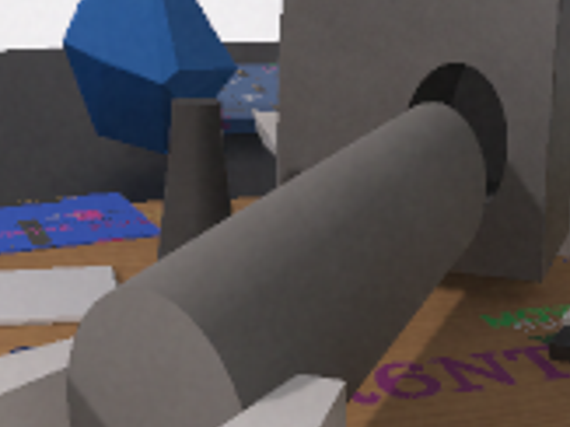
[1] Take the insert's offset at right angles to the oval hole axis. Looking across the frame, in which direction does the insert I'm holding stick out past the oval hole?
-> To the left.

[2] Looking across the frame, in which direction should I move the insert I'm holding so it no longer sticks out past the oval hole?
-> To the right.

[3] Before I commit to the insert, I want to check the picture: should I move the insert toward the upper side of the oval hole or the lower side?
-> Move it toward the upper side in the picture.

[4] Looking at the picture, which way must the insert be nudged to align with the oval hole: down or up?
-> Up

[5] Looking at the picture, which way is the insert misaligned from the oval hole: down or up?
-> Down
